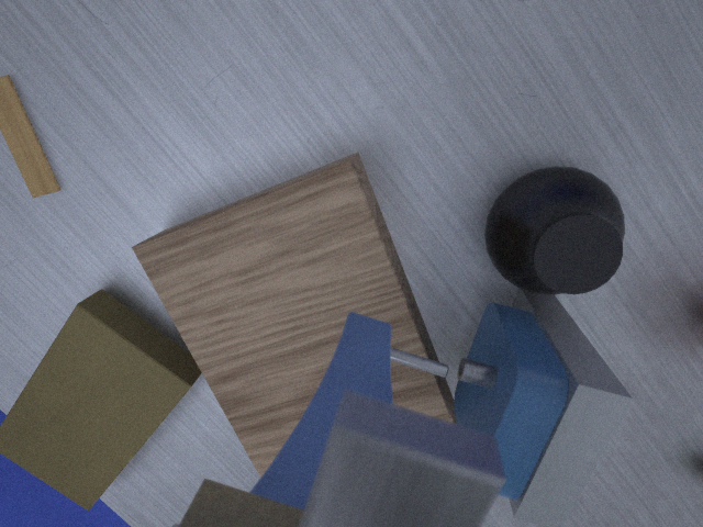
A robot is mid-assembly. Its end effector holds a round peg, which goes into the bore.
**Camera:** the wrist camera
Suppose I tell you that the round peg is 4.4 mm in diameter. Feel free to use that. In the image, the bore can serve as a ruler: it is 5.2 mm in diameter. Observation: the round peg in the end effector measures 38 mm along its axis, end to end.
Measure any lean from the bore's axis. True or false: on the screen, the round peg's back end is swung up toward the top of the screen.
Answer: True

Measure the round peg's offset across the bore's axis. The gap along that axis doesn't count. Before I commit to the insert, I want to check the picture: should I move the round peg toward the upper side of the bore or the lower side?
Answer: Move it toward the upper side in the picture.
